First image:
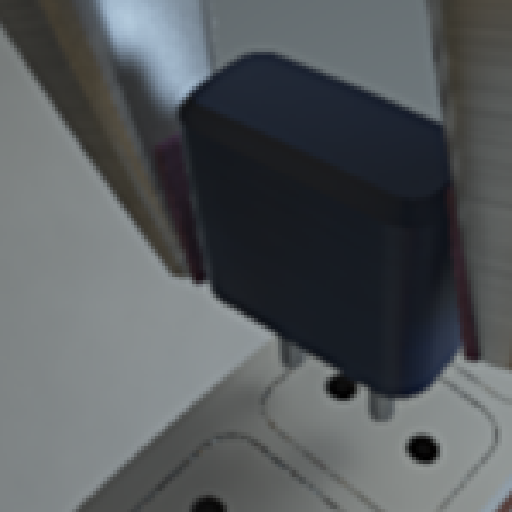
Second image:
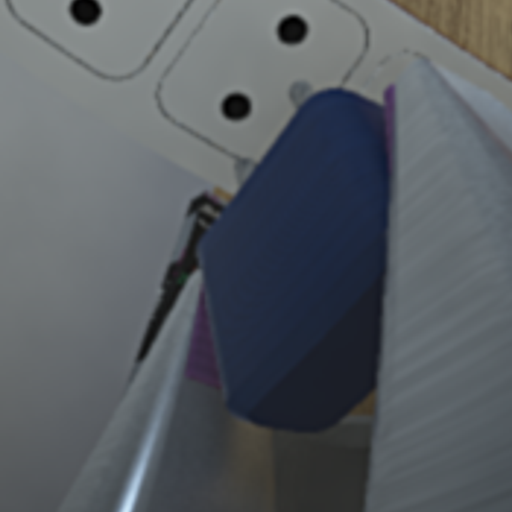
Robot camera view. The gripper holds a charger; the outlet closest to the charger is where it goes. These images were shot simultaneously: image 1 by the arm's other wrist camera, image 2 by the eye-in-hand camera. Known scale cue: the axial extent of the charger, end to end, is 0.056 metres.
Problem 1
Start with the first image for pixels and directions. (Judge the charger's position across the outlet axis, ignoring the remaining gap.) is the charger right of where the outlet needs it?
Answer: no
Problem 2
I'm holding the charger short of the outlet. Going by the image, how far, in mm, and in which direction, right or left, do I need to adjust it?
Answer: 9.1 mm, right
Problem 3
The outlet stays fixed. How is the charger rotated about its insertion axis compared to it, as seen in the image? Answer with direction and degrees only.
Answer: counterclockwise 4 degrees
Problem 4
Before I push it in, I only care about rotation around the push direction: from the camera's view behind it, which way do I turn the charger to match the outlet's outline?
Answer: Clockwise
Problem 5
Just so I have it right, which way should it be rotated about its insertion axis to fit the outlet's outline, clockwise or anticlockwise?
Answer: Clockwise
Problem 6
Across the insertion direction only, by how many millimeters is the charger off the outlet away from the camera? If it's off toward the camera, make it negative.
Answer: -1.3 mm
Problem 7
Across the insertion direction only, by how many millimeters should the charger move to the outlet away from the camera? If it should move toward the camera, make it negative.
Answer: +1.3 mm
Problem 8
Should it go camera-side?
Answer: No.
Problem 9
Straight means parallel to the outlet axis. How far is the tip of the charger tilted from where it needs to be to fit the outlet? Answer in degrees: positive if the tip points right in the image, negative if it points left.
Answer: +8°
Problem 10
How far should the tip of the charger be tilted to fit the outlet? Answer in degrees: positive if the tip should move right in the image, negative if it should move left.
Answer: -8°
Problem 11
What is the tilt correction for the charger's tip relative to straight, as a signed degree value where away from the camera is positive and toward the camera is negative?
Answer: -3°
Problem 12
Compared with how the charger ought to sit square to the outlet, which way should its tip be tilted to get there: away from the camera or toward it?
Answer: Toward it
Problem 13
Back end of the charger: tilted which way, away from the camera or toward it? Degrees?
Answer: Toward the camera, 3°
